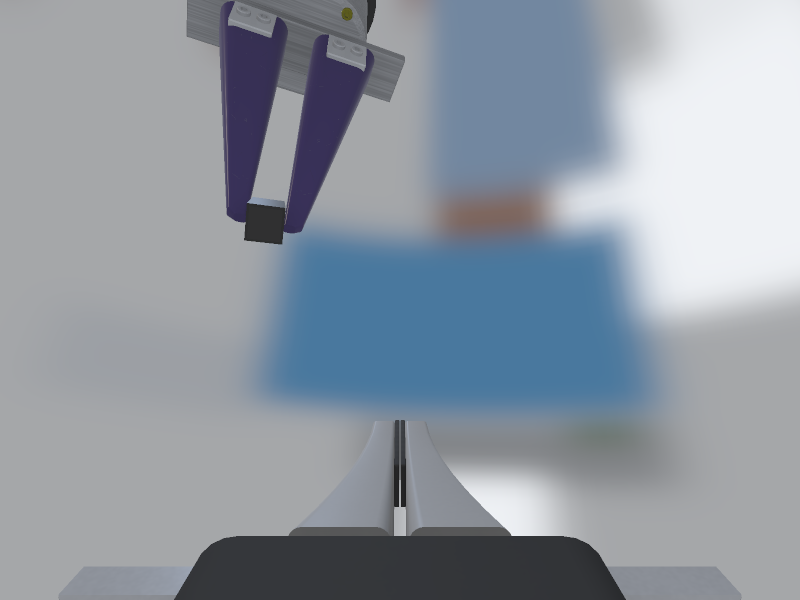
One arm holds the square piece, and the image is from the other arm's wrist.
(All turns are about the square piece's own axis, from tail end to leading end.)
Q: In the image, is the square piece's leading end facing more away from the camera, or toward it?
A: toward
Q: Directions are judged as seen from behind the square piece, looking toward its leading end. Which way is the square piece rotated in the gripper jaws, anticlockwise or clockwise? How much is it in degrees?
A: clockwise, 6.2 degrees
